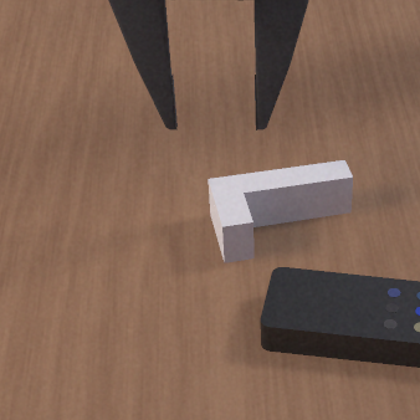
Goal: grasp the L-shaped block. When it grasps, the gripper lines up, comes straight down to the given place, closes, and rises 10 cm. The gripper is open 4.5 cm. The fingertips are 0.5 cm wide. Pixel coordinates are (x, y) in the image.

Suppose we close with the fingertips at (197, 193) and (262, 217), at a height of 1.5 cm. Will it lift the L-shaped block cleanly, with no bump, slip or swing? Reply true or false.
true
